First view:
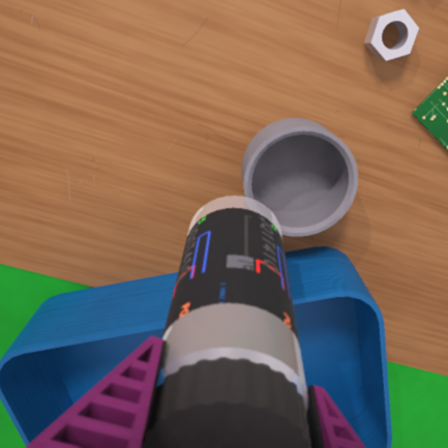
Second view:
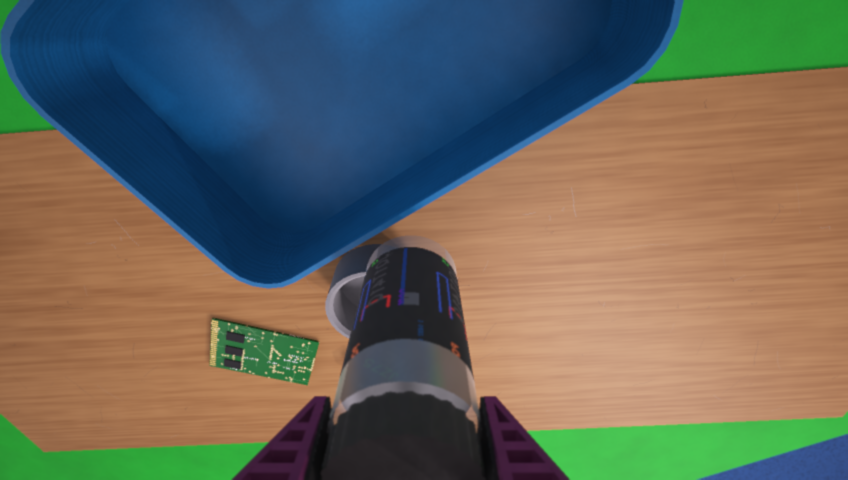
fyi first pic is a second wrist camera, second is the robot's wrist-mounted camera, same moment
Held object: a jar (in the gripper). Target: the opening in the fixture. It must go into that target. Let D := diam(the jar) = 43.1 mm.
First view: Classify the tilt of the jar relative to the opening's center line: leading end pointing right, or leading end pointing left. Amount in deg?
Right, 4°

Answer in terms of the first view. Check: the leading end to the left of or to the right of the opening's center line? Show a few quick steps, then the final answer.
Leading end at (235, 235), opening at (301, 184)
Gap along the axis ≈ 8.4 mm
Pushed straight in, it lands at (234, 227)
Its miss has a component of 75.3 px left
Scale that way ≈ 2.08 px/mm
Offset = 75.3 / 2.08 = 36.2 mm
Answer: Left

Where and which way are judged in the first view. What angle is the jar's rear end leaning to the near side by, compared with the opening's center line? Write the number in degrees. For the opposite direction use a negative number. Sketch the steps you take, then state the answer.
If it were straight, the jar would be seen about 25° from end-on
It's seen about 31° from end-on
Its rear end leans 31 - 25 = 6° to the far side, so its leading end points to the near side
Answer: -6

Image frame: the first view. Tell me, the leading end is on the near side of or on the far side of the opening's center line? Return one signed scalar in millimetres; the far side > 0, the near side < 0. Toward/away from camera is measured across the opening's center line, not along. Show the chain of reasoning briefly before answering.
The first view: leading end at (235, 235), opening at (301, 184)
The second view: leading end at (411, 273), opening at (375, 311)
Let g be the gap along the axis, d the offset away from the first view's camera, and s the offset to the right in the first view
s ≈ -36.2 mm
In the first view it looks 5.6 mm out along the axis: 0.36 g + 0.9 d + 0.25 s = 5.6
In the second view it looks -19.9 mm out along the axis: 0.69 g - 0.49 d + 0.54 s = -19.9
Solving: g = 8.6 mm, d = 12.8 mm
Answer: 12.8
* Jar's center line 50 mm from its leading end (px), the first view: (232, 308)
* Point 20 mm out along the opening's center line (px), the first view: (309, 199)
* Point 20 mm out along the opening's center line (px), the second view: (371, 338)
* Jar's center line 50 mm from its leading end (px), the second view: (408, 344)
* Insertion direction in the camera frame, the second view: [0.00, -0.55, 0.84]
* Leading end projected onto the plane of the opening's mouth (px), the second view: (411, 263)
